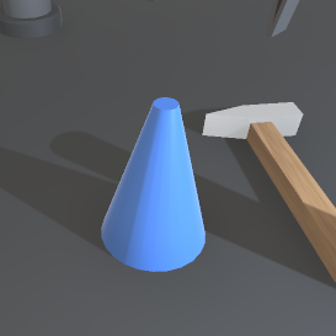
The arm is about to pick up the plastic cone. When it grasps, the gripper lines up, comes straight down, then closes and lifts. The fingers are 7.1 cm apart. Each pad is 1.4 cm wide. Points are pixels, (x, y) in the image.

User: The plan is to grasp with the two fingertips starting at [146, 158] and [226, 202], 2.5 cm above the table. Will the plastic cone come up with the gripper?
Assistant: No
